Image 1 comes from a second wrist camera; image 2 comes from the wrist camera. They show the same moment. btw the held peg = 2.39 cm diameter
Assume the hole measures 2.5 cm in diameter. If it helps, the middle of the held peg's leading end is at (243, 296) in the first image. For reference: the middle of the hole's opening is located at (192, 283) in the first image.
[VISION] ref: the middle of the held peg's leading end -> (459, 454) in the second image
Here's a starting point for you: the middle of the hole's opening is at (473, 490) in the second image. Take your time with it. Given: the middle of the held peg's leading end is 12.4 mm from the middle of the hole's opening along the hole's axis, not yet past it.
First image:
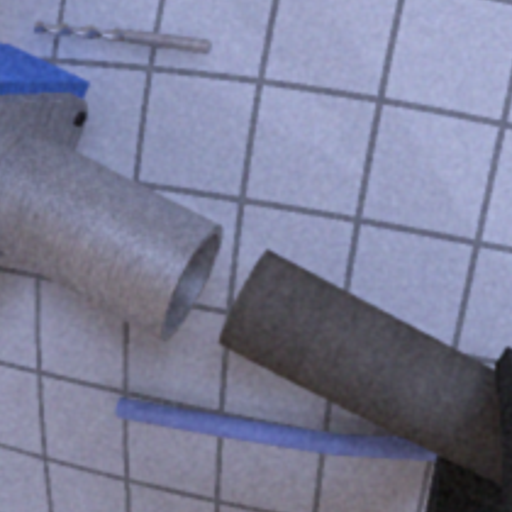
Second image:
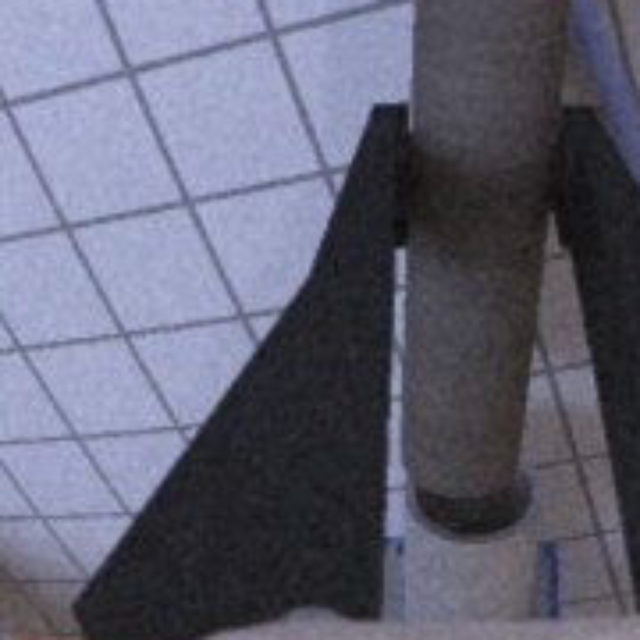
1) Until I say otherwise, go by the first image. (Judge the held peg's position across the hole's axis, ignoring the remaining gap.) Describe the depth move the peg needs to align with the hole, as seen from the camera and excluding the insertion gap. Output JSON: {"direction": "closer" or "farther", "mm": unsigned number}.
{"direction": "farther", "mm": 2.3}
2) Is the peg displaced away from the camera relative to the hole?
No
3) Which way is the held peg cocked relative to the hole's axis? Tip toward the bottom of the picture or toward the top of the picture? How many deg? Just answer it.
Up, 1°
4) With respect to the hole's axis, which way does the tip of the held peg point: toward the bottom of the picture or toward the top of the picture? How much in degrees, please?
Up, 1°
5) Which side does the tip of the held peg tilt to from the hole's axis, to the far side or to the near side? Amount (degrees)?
Near side, 2°
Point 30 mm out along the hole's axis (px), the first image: (307, 342)
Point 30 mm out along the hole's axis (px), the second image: (479, 389)
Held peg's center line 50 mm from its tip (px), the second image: (475, 252)
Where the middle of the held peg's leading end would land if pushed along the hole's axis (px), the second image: (457, 493)
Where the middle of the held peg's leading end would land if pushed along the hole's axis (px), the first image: (195, 272)
